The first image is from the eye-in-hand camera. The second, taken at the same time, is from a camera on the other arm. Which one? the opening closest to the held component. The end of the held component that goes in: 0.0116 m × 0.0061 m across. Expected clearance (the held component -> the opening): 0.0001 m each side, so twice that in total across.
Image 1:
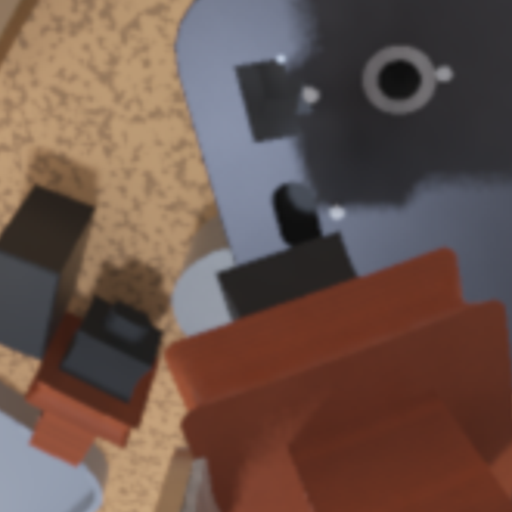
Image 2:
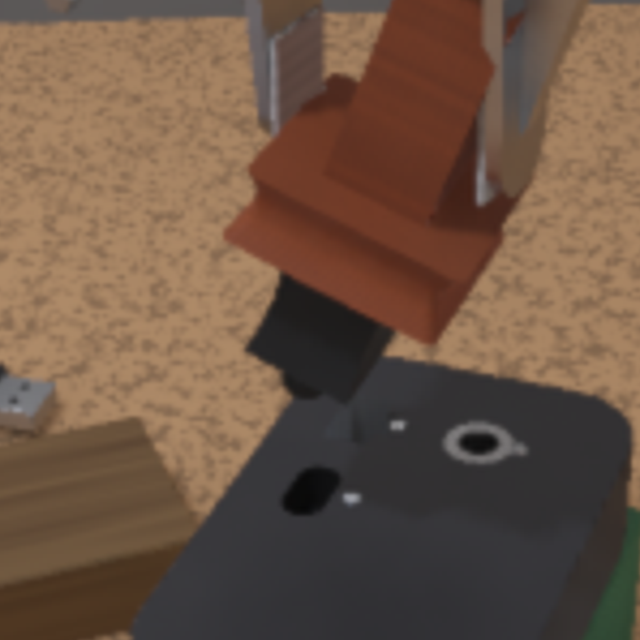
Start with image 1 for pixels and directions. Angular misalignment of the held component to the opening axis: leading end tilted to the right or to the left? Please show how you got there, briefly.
Leading end at (285, 296)
30 mm back along its center line: (364, 451)
If it were straight, that would be at (260, 481)
The difference has a component of 98.5 px to the right
At about 10.3 px/mm, that's 98.5 / 10.3 = 9.6 mm
Its back end leans asin(9.6 / 30) = 19° that way, so its leading end points to the left
Final answer: Left
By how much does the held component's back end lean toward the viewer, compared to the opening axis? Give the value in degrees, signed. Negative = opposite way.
9
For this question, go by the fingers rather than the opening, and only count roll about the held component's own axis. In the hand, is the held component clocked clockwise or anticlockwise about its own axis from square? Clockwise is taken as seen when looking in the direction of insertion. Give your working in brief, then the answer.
Across its leading end, its midline runs from (263, 304) to (306, 289)
Square in the fingers, that would run from (263, 300) to (307, 292)
So it's rolled about 11° anticlockwise
Final answer: Anticlockwise
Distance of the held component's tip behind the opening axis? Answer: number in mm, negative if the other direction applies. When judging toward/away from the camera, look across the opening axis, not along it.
0.0
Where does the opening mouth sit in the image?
(296, 217)
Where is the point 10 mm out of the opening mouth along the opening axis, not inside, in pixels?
(291, 255)
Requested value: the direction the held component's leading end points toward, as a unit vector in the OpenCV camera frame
[-0.34, -0.33, 0.88]
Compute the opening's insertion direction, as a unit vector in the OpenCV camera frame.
[0.00, -0.44, 0.90]
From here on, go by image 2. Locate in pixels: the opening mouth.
(311, 490)
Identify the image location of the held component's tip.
(308, 375)
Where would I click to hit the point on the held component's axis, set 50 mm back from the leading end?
(443, 60)
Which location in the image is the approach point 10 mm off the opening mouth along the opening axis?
(309, 431)
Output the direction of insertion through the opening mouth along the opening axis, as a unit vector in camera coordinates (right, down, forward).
[0.06, 0.80, 0.60]
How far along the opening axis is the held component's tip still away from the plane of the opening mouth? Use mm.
19.1 mm
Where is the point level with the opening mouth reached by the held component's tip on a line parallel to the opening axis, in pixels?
(311, 490)
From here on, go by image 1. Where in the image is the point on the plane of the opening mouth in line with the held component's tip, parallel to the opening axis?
(296, 217)
